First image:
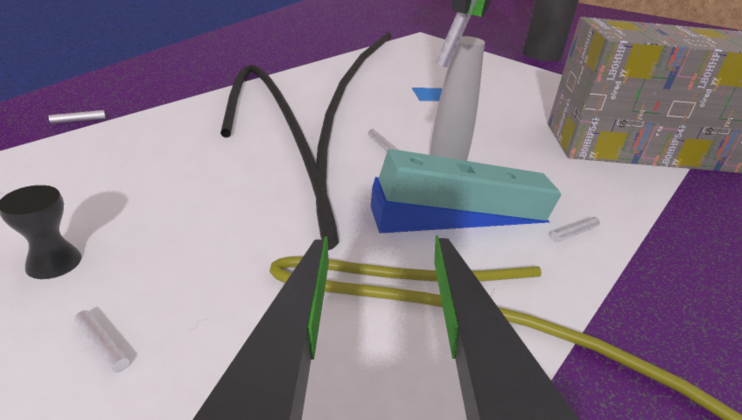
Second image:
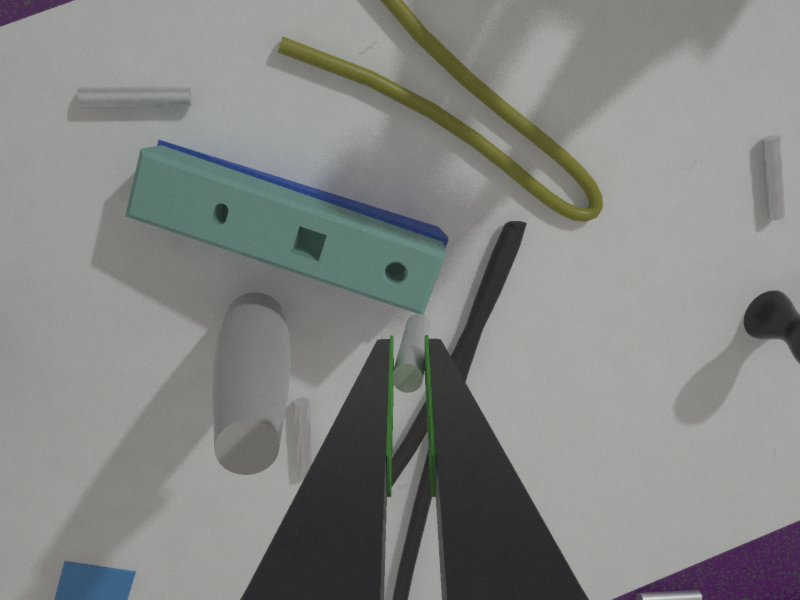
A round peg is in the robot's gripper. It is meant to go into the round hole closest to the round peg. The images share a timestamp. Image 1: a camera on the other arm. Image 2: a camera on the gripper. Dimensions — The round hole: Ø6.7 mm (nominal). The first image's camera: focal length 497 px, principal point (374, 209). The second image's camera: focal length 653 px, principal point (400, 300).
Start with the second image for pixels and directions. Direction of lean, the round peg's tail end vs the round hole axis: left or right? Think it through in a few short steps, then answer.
Leading end at (418, 325)
30 mm back along its center line: (408, 373)
If it were straight, that would be at (421, 375)
The difference has a component of 13.3 px left
At about 5.14 px/mm, that's 13.3 / 5.14 = 2.6 mm
Its tail end leans asin(2.6 / 30) = 5° that way, so its leading end points right
Answer: left
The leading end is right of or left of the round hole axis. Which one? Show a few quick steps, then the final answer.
Leading end at (418, 325), round hole at (395, 273)
Gap along the axis ≈ 50.8 mm
Pushed straight in, it lands at (414, 273)
Its miss has a component of 19.5 px right
Scale that way ≈ 3.19 px/mm
Offset = 19.5 / 3.19 = 6.1 mm
Answer: right
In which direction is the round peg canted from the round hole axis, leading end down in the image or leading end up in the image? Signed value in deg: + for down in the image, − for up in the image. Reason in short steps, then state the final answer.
Leading end at (418, 325)
30 mm back along its center line: (408, 373)
If it were straight, that would be at (421, 375)
The difference has a component of 2.2 px up in the image
At about 4.76 px/mm, that's 2.2 / 4.76 = 0.5 mm
Its tail end leans asin(0.5 / 30) = 1° that way, so its leading end points down in the image
Answer: +1
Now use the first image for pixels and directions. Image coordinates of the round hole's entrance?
(417, 160)
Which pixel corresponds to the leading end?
(441, 64)
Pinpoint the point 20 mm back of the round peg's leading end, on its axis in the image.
(460, 21)
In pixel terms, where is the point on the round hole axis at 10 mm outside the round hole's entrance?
(423, 143)
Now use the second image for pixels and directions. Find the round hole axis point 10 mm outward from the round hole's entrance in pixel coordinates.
(395, 281)
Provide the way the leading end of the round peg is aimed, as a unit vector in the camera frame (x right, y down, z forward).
[0.09, -0.27, 0.96]
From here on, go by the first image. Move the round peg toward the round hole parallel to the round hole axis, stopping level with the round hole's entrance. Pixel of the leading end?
(407, 161)
